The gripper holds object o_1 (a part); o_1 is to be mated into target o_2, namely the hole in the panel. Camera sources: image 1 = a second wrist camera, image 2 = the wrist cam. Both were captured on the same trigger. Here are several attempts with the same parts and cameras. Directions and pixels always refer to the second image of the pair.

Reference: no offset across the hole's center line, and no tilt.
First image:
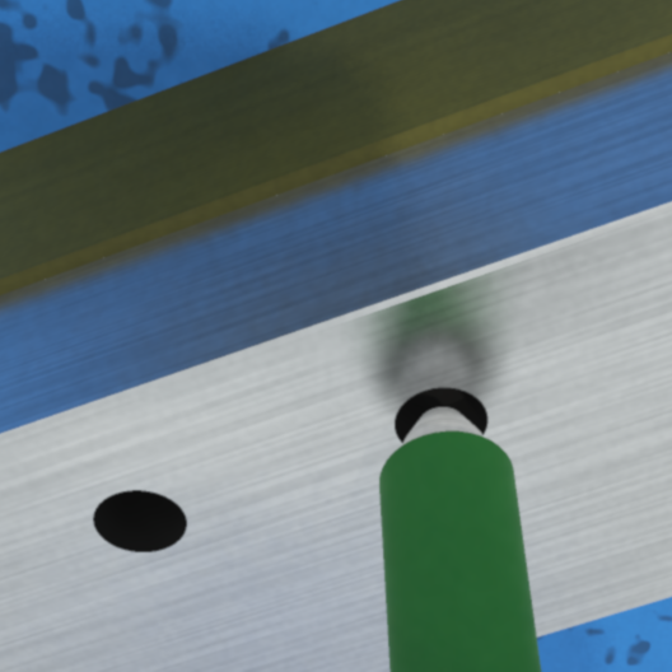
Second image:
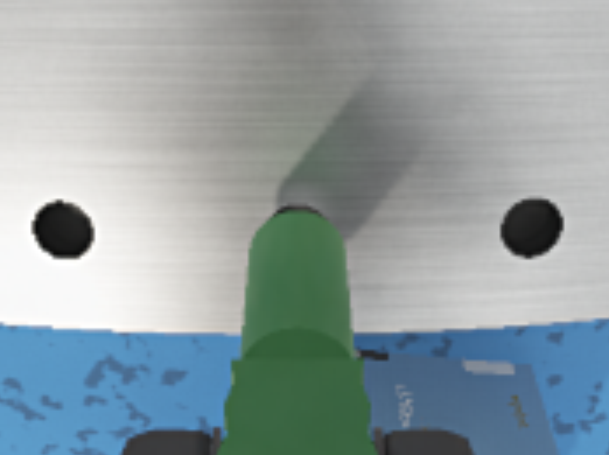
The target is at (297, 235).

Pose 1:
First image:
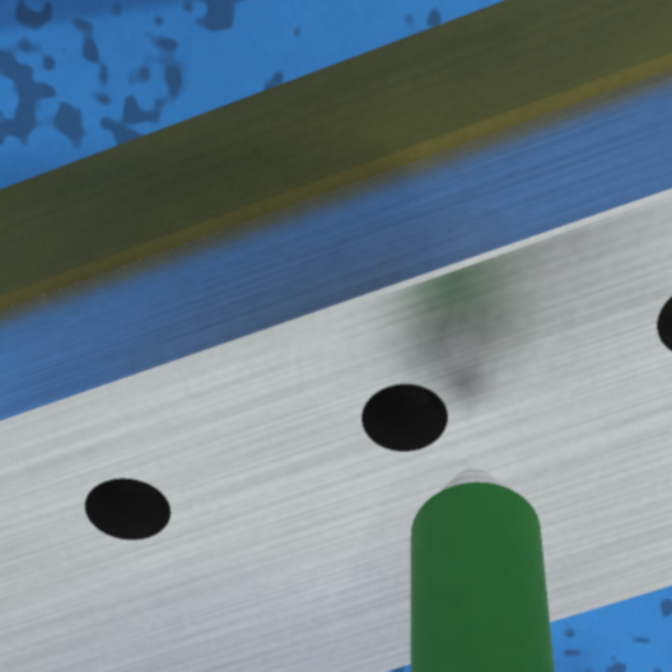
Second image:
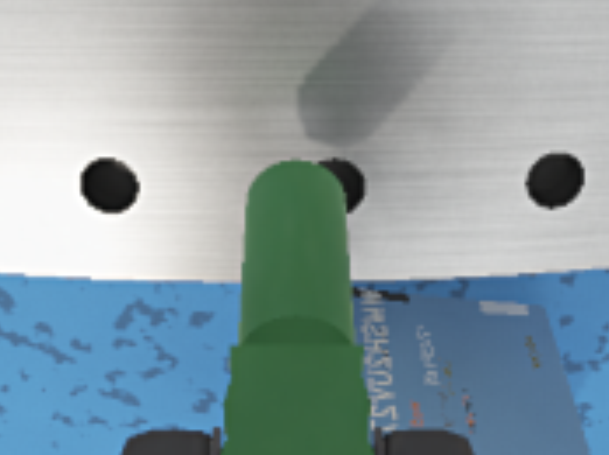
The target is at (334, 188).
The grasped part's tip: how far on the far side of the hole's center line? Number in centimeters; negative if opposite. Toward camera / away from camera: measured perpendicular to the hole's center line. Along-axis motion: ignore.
-0.42
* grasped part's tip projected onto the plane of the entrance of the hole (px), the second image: (295, 157)

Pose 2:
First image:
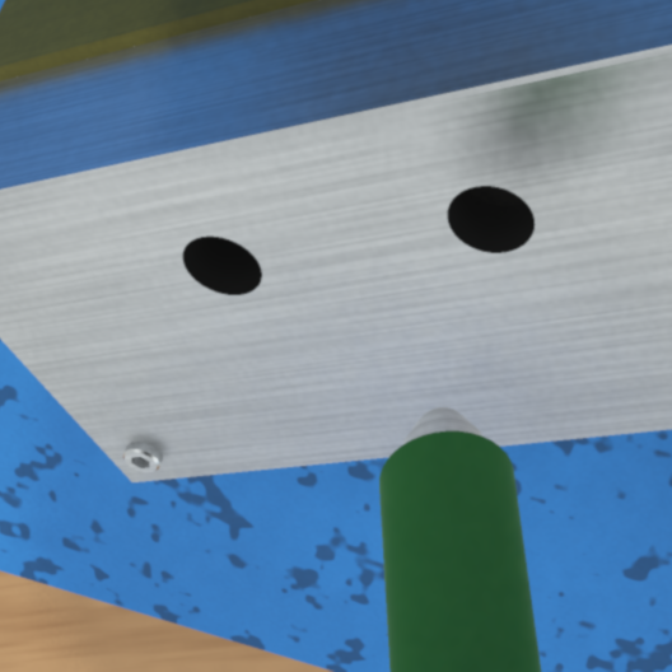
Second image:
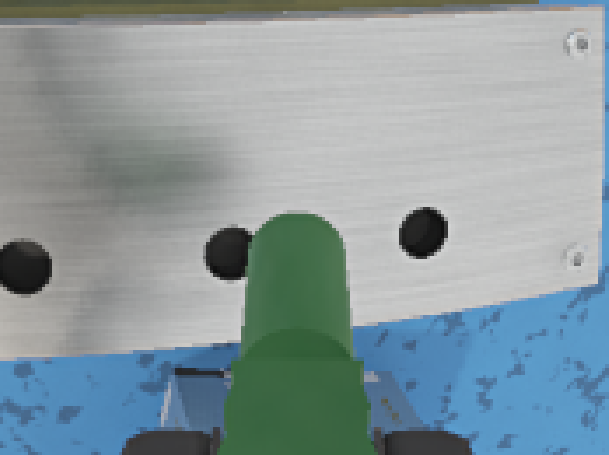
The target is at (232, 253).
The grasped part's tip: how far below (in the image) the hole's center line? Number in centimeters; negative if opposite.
-0.68
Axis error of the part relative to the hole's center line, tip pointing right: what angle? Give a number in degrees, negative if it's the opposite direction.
16.3
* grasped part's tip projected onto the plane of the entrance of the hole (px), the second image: (261, 202)

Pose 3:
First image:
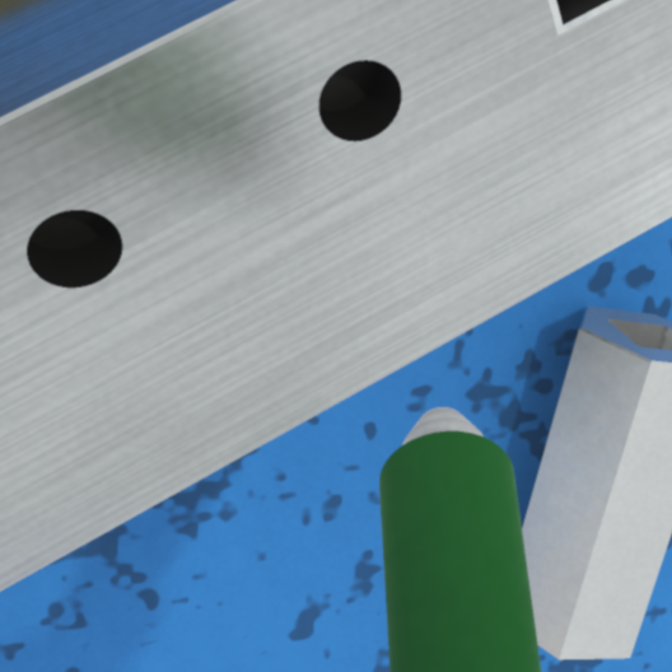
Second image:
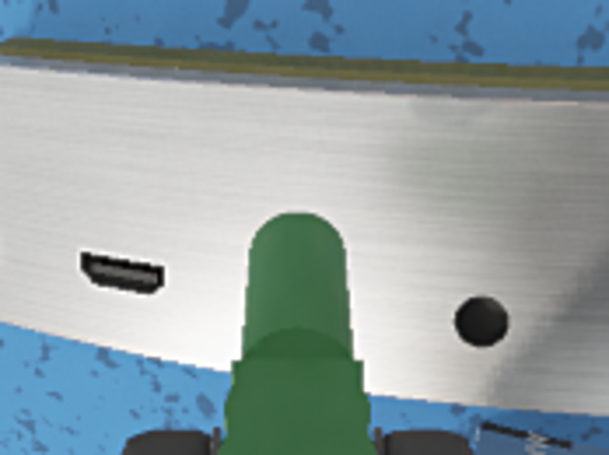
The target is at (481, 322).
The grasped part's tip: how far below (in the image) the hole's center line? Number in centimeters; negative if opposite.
-1.67
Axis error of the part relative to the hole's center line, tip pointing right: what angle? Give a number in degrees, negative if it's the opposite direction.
-17.8
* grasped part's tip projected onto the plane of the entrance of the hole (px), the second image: (349, 199)
